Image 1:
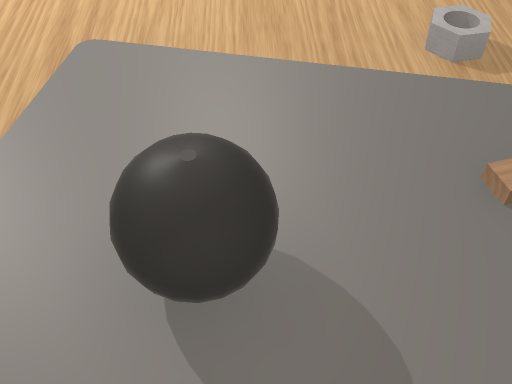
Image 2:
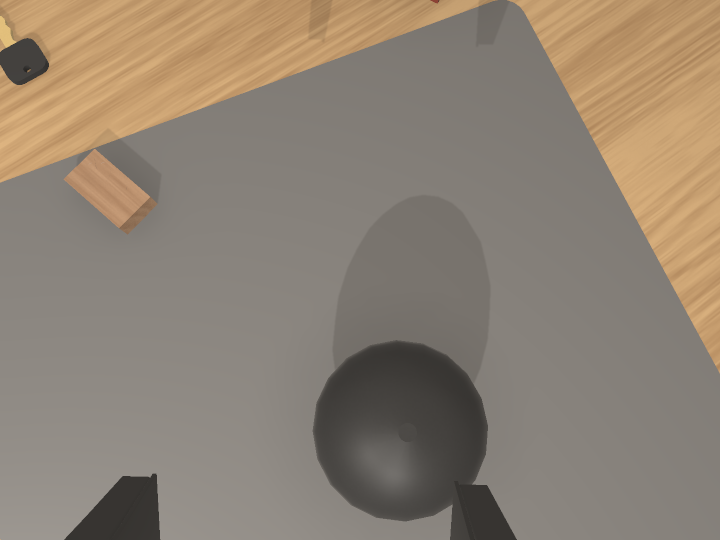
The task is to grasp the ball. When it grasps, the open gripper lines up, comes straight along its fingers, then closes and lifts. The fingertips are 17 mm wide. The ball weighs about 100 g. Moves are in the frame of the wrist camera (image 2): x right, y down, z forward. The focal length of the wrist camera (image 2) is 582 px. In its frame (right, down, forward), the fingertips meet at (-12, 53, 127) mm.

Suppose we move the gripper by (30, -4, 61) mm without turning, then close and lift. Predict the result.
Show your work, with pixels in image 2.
Open fingertips: (316, 417) and (514, 422)
Their height above the table: 82 mm
Way in: clear.
Between the pads: nothing. They close 10 mm short of it.
Answer: The fingers miss it, and close on air.

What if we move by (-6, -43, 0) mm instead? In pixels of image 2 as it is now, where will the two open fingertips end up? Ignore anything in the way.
(129, 311) and (421, 319)

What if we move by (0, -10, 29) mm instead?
(196, 424) and (434, 430)

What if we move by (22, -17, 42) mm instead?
(285, 388) and (505, 394)

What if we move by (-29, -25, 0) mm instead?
(27, 393) and (320, 400)

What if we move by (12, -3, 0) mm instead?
(213, 493) and (505, 500)

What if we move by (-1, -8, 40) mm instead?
(205, 423) and (427, 429)
